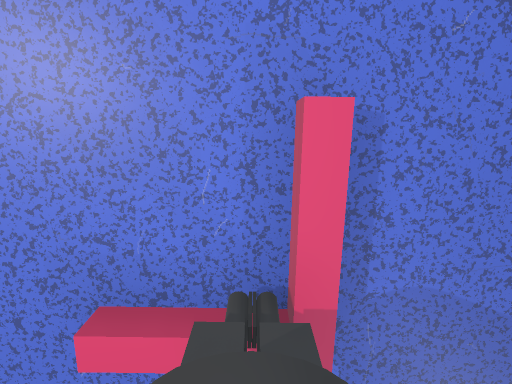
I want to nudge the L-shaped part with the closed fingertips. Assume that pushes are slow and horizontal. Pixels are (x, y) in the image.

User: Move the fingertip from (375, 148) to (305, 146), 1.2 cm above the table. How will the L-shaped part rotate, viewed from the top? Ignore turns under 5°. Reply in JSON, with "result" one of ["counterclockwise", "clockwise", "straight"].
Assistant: {"result": "counterclockwise"}
